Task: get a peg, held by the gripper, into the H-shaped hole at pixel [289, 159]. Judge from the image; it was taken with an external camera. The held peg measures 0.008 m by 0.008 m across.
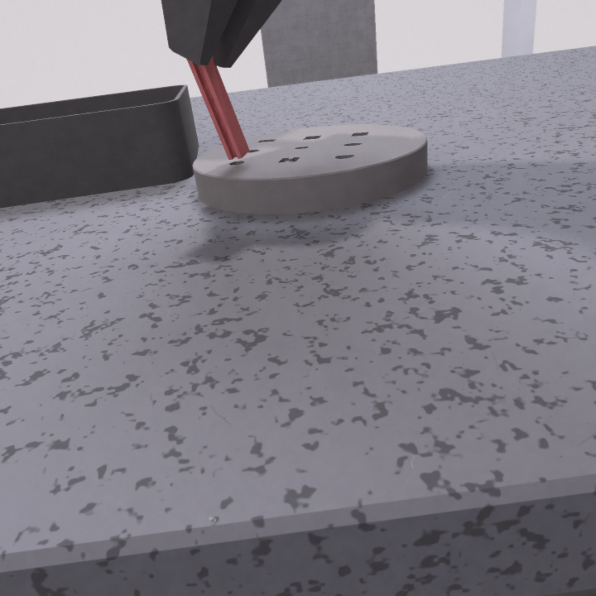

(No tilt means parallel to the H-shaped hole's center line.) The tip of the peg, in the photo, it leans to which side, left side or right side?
right

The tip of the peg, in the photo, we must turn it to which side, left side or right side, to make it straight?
left

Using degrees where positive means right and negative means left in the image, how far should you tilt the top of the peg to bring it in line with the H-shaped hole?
12°

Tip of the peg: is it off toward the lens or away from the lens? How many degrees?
Away from the lens, 8°

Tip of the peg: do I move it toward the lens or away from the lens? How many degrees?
Toward the lens, 8°

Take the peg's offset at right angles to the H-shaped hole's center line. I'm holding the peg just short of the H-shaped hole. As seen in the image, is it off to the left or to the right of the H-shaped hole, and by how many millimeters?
To the left, 24.0 mm
